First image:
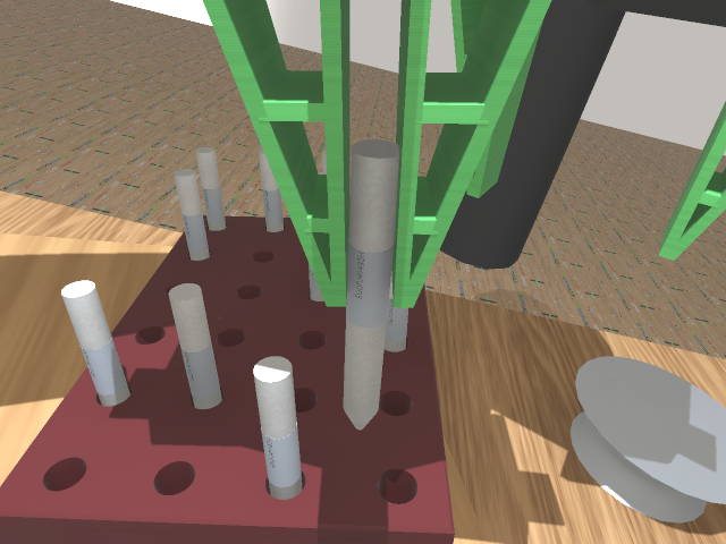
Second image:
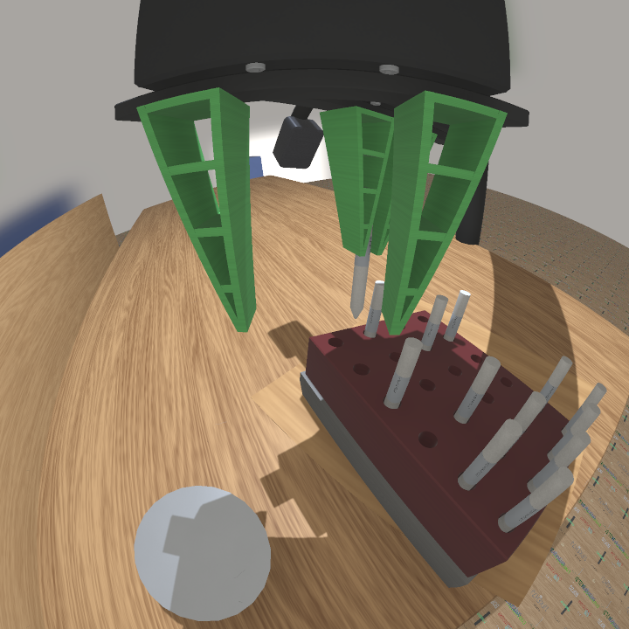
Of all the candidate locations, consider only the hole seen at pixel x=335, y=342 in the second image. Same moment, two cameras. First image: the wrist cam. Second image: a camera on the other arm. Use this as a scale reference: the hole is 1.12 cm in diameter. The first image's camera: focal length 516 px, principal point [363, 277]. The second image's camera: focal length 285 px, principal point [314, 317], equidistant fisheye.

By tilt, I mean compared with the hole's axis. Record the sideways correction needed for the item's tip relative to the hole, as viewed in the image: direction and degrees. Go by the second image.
Left, 4°
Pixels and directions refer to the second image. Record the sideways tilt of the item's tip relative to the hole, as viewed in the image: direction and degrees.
Right, 4°
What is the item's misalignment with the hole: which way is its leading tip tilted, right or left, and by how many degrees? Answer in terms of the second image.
Right, 4 degrees
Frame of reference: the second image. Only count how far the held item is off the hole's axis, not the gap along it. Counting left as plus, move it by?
10.4 mm
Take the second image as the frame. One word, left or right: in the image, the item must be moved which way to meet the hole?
left
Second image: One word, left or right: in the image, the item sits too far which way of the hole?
right
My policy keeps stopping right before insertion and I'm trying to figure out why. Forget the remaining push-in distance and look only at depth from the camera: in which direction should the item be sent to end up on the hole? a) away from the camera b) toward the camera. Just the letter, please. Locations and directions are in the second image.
b
